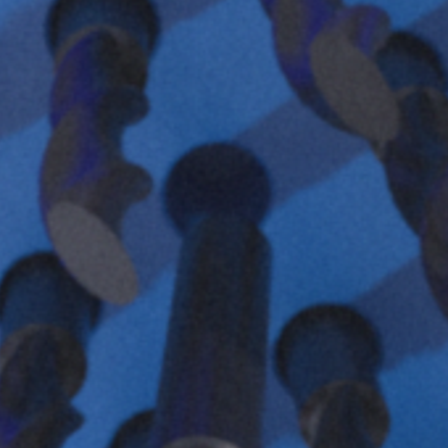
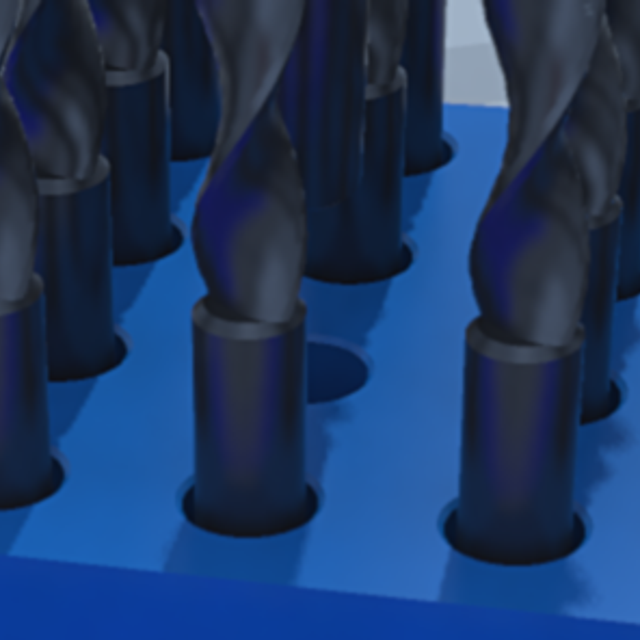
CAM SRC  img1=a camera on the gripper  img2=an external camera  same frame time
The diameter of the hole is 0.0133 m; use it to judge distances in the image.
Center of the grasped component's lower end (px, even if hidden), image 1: (226, 252)
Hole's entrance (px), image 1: (217, 195)
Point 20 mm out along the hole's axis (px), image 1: (225, 249)
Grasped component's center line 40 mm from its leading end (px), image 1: (205, 443)
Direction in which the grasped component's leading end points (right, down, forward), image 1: [0.09, -0.36, 0.93]
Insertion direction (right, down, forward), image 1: [0.00, -0.24, 0.97]
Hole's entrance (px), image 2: (303, 368)
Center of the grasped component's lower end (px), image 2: (306, 185)
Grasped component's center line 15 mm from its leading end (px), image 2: (310, 56)
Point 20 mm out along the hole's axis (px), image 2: (304, 192)
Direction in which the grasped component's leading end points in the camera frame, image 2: [0.09, 0.69, 0.72]
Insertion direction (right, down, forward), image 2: [0.09, 0.80, 0.60]
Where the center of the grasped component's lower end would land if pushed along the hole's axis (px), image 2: (304, 368)
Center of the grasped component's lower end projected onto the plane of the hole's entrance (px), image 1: (218, 196)
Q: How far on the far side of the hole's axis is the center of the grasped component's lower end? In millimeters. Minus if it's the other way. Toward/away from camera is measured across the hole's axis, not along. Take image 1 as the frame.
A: 0
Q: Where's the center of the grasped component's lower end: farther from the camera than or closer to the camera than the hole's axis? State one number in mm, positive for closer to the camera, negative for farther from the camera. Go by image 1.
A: 0
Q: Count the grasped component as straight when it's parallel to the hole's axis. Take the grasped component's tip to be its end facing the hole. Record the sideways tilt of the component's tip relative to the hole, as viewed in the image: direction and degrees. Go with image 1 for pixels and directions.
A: Right, 6.6°
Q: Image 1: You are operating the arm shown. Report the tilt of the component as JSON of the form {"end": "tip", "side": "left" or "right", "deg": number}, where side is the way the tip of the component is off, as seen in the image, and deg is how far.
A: {"end": "tip", "side": "right", "deg": 6.6}
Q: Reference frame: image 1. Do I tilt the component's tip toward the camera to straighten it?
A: No.
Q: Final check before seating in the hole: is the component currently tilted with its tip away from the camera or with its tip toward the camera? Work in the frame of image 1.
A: It is tilted with its tip 6.5° toward the camera.
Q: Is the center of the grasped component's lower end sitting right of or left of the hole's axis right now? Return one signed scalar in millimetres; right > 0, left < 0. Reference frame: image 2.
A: 0
